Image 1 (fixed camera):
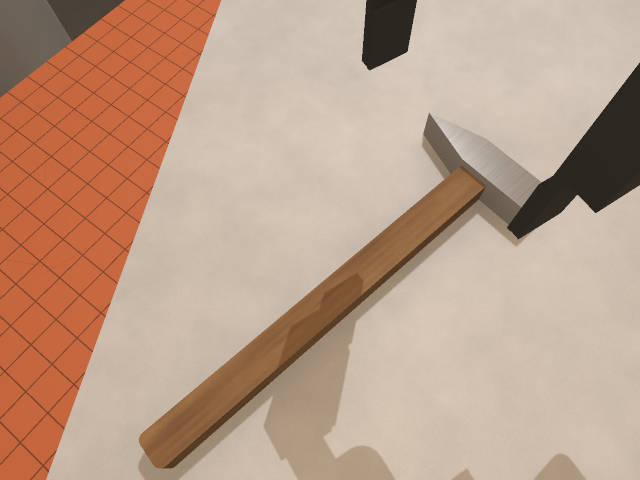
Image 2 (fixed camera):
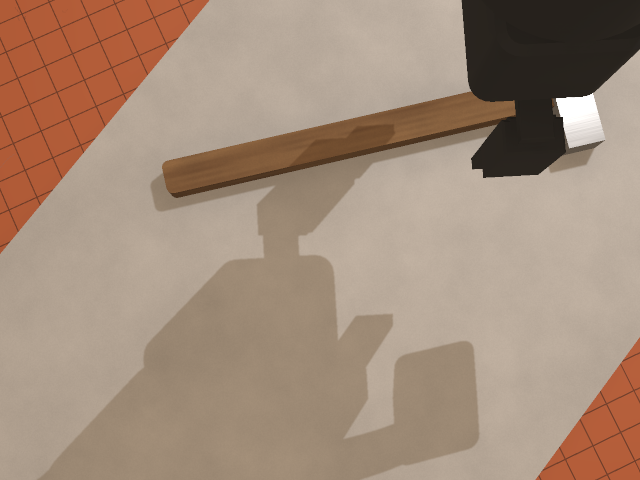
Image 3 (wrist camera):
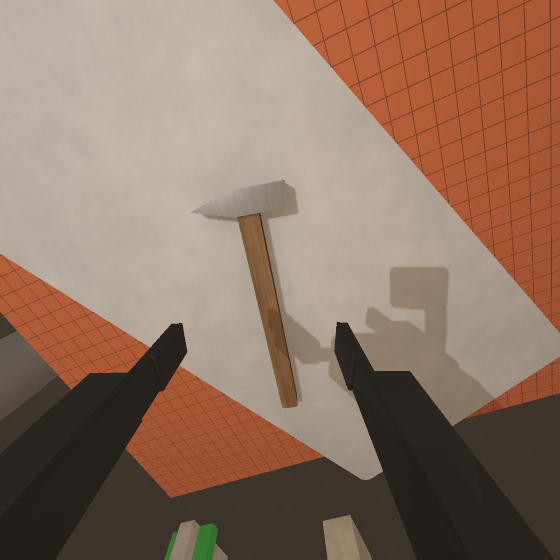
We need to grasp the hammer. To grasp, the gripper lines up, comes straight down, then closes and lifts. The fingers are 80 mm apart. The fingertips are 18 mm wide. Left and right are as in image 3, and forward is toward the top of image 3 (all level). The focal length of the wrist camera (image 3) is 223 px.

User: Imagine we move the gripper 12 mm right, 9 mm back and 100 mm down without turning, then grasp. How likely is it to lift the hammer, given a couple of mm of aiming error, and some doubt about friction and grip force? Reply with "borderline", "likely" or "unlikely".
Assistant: borderline
